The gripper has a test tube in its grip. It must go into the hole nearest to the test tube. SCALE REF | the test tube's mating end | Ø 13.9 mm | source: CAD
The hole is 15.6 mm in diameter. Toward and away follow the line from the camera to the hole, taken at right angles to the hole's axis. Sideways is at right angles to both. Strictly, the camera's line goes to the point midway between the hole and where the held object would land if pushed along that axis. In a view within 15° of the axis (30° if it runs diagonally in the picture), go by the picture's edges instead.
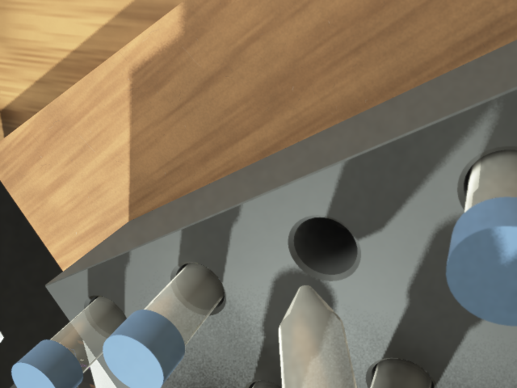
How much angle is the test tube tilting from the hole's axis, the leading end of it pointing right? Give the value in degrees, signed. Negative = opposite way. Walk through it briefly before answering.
Leading end at (305, 290)
20 mm back along its center line: (315, 359)
If it were straight, that would be at (273, 347)
The difference has a component of 42.2 px right
At about 5.12 px/mm, that's 42.2 / 5.12 = 8.2 mm
Its rear end leans asin(8.2 / 20) = 24° that way, so its leading end points left
Answer: -24

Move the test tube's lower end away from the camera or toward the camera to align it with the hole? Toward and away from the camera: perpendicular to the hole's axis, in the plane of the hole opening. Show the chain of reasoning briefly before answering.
Leading end at (305, 290), hole at (323, 249)
Gap along the axis ≈ 6.5 mm
Pushed straight in, it lands at (314, 275)
Its miss has a component of 27.6 px away from the camera
Scale that way ≈ 3.35 px/mm
Offset = 27.6 / 3.35 = 8.2 mm
Answer: Toward

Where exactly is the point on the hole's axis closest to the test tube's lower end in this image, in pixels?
(315, 263)

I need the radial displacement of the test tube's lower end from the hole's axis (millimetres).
8.3 mm
